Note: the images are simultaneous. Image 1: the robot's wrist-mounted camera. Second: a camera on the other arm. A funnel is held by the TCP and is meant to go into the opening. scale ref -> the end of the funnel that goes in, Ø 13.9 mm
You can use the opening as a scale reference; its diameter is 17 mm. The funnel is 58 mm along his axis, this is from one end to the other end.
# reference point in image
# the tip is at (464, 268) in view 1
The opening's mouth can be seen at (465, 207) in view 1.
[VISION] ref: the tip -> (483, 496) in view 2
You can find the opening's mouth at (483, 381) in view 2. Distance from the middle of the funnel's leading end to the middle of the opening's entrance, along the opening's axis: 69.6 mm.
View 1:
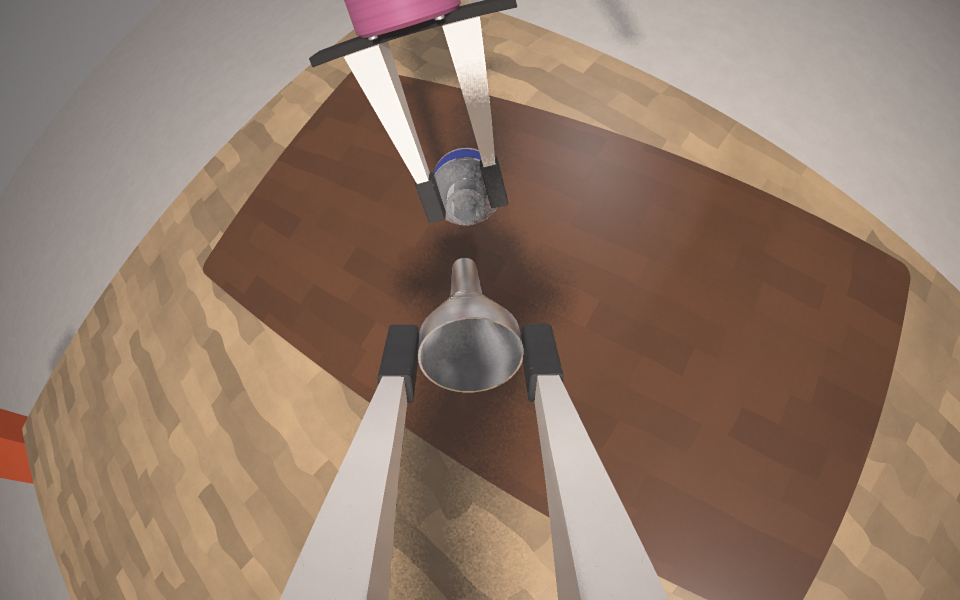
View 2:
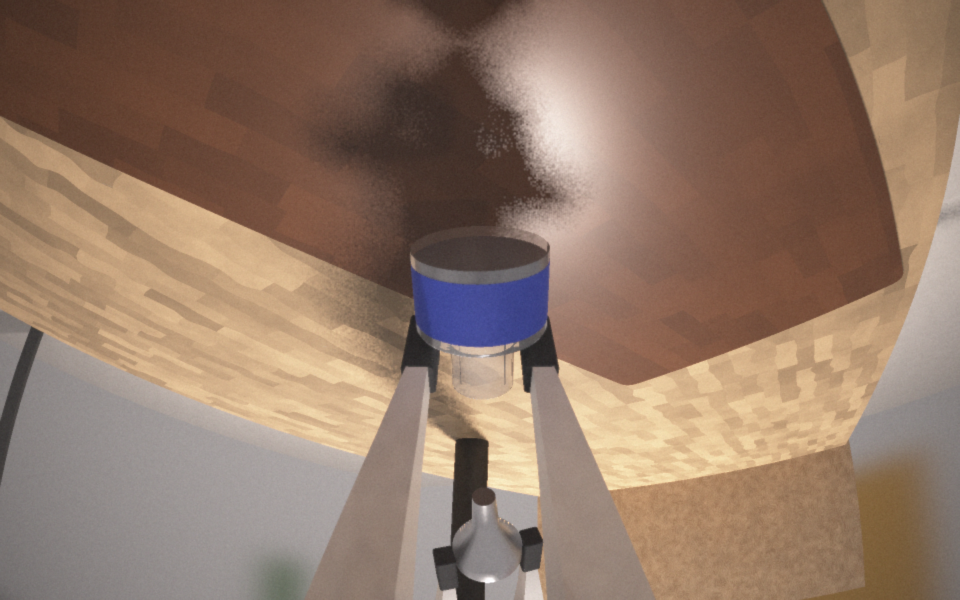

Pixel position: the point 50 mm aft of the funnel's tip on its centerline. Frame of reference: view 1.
(469, 342)
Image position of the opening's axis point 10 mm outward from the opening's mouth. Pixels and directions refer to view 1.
(465, 213)
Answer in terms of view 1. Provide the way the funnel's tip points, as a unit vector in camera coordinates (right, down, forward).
[-0.07, -0.61, 0.79]
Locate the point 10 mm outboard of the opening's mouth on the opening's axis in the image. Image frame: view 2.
(483, 402)
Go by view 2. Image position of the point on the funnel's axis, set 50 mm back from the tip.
(487, 546)
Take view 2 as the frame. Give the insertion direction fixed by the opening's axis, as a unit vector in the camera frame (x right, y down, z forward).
[-0.02, -0.90, -0.43]
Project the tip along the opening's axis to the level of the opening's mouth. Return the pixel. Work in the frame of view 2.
(480, 377)
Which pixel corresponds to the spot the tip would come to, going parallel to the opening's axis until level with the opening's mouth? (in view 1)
(465, 211)
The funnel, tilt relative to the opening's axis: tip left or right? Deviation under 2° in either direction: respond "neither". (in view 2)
neither
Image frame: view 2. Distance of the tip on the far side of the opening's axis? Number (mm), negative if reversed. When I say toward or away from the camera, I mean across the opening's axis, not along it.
2.6
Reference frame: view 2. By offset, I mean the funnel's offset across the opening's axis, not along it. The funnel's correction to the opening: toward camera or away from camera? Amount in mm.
Toward camera, 2.6 mm.
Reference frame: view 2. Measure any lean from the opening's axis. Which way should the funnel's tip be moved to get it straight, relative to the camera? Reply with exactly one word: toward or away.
away
